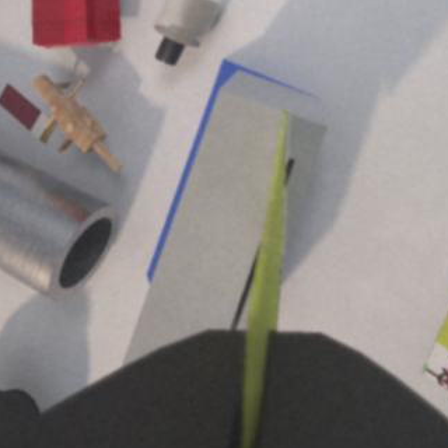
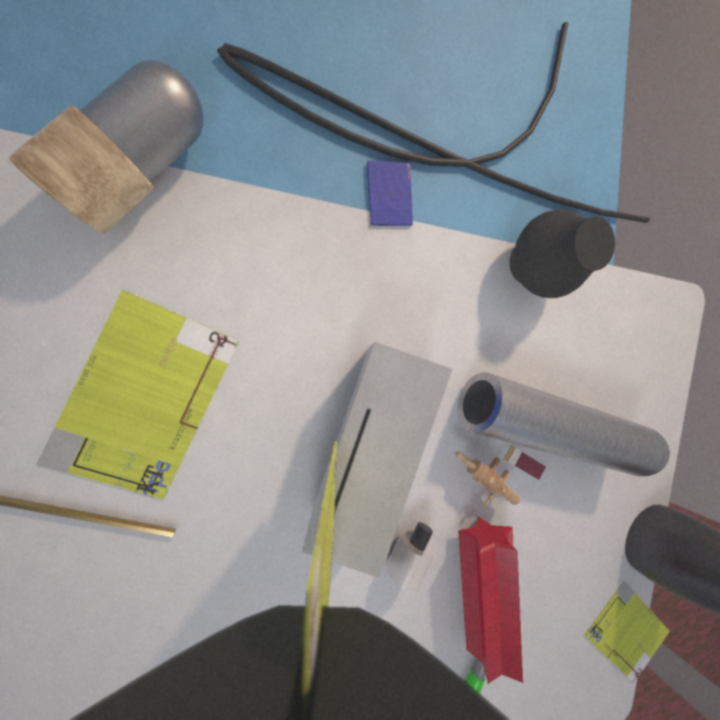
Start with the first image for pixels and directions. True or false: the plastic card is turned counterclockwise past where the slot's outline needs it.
True

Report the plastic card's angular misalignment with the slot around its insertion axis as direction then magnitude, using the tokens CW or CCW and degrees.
CCW 17.1

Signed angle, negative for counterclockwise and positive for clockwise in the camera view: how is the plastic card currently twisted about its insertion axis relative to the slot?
-17.1°

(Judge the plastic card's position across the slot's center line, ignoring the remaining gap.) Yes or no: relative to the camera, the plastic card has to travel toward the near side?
No

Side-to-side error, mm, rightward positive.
4.2 mm
